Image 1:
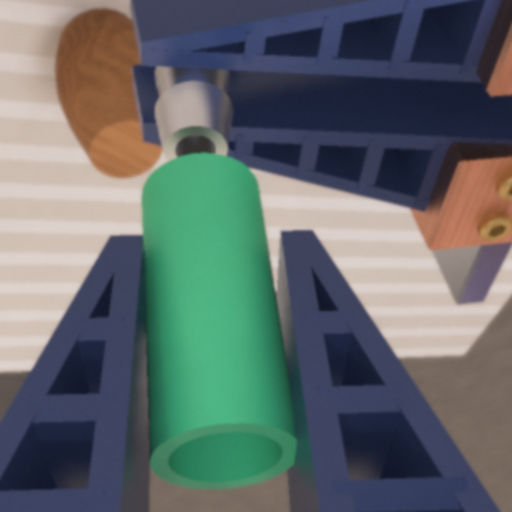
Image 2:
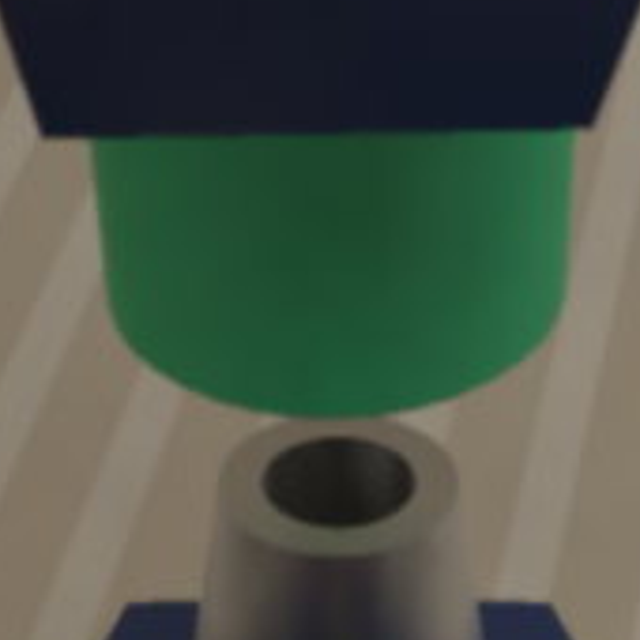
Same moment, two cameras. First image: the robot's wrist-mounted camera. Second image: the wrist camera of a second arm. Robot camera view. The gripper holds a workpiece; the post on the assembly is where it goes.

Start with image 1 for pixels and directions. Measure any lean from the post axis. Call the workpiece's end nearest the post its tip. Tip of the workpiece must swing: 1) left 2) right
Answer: 2
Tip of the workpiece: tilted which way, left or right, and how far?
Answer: 2° to the left
